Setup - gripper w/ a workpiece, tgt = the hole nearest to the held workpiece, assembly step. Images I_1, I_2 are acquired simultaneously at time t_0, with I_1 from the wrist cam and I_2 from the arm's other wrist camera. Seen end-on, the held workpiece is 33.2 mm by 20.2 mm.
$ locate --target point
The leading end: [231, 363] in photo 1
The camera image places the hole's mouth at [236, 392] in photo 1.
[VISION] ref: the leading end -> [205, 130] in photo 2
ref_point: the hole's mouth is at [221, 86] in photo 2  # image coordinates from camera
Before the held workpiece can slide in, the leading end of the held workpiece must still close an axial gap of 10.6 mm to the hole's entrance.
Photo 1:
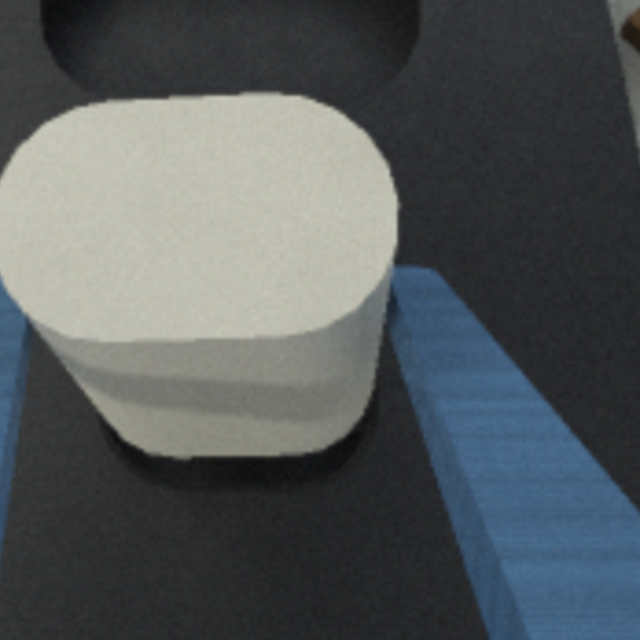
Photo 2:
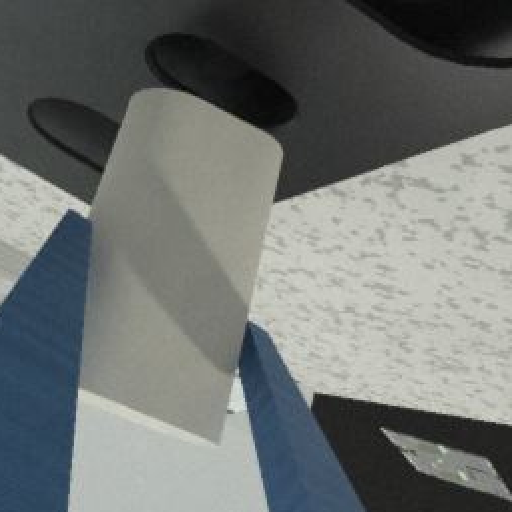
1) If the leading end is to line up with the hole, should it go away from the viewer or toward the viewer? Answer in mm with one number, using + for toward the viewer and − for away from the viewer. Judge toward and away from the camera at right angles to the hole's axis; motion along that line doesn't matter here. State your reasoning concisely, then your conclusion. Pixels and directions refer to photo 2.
Leading end at [205, 130], hole at [221, 86]
Gap along the axis ≈ 10.6 mm
Pushed straight in, it lands at [221, 89]
Its miss has a component of 3.2 px away from the viewer
Scale that way ≈ 2.62 px/mm
Offset = 3.2 / 2.62 = 1.2 mm
Answer: 1.2
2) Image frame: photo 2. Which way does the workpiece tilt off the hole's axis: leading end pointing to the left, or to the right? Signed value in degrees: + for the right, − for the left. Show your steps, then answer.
Leading end at [205, 130]
50 mm back along its center line: [130, 390]
If it were straight, that would be at [110, 380]
The difference has a component of 22.7 px to the right
At about 6.2 px/mm, that's 22.7 / 6.2 = 3.7 mm
Its back end leans asin(3.7 / 50) = 4° that way, so its leading end points to the left
Answer: -4
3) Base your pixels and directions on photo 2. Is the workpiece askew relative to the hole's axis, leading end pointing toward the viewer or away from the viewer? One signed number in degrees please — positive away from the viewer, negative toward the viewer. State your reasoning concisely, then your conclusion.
If it were straight, the workpiece would be seen about 61° from end-on
It's seen about 62° from end-on
Its back end leans 62 - 61 = 1° away from the viewer, so its leading end points toward the viewer
Answer: -1
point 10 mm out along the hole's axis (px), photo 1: [237, 374]
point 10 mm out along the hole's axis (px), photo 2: [206, 125]
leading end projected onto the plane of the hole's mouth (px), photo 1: [230, 383]
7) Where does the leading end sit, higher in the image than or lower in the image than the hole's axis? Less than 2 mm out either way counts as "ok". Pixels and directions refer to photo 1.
ok
